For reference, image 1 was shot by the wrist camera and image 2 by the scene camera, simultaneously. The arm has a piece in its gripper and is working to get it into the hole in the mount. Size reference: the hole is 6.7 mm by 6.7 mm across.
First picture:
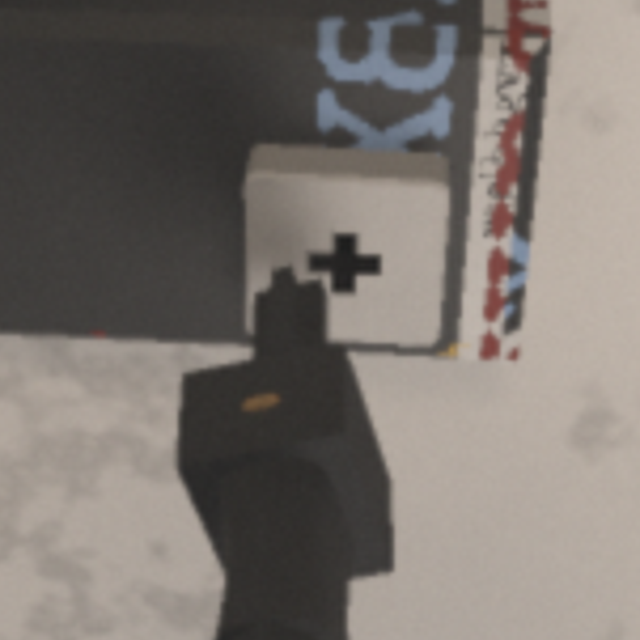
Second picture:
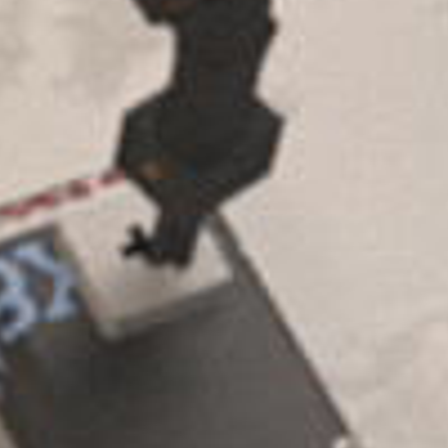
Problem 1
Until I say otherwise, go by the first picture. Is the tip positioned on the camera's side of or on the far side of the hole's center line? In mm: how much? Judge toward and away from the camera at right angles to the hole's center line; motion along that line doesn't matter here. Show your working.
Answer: The first picture: tip at [290, 292], hole at [344, 263]
The second picture: tip at [170, 255], hole at [143, 245]
Let g be the gap along the axis, d the offset away from the first picture's camera, and s the offset to the right in the first picture
s ≈ -4.5 mm
In the first picture it looks 3.0 mm out along the axis: 0.56 g + 0.83 d + 0.02 s = 3.0
In the second picture it looks 3.7 mm across the axis (right is positive): 0.85 d - 0.53 s = 3.7
Solving: g = 3.2 mm, d = 1.5 mm
Answer: 1.5 mm to the far side
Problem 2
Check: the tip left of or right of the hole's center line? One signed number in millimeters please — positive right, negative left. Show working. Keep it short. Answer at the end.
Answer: Tip at [290, 292], hole at [344, 263]
Gap along the axis ≈ 3.3 mm
Pushed straight in, it lands at [293, 272]
Its miss has a component of 49.4 px left
Scale that way ≈ 11.04 px/mm
Offset = 49.4 / 11.04 = 4.5 mm
Answer: -4.5
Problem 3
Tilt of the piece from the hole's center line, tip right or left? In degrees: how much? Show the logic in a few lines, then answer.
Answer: Tip at [290, 292]
30 mm back along its center line: [288, 539]
If it were straight, that would be at [261, 517]
The difference has a component of 29.1 px right
At about 12.95 px/mm, that's 29.1 / 12.95 = 2.2 mm
Its tail end leans asin(2.2 / 30) = 4° that way, so its tip points left
Answer: 4 deg left
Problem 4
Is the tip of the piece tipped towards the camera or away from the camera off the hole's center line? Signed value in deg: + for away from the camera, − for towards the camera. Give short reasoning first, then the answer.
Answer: If it were straight, the piece would be seen about 35° from end-on
It's seen about 40° from end-on
Its tail end leans 40 - 35 = 5° away from the camera, so its tip points towards the camera
Answer: -5
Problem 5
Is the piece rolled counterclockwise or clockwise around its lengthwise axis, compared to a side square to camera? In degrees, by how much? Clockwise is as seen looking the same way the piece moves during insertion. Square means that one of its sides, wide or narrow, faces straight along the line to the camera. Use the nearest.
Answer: 16 deg counterclockwise
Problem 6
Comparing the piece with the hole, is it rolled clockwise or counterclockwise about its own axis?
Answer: Counterclockwise
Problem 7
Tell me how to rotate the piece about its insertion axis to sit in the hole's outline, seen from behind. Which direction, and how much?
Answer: Clockwise, 16 degrees
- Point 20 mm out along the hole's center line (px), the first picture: [331, 401]
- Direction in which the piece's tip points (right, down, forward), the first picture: [0.00, -0.73, 0.69]
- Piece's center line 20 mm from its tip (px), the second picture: [194, 156]
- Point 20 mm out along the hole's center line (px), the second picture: [161, 158]
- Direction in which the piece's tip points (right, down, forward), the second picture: [-0.12, 0.57, 0.81]
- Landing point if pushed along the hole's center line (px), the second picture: [167, 269]
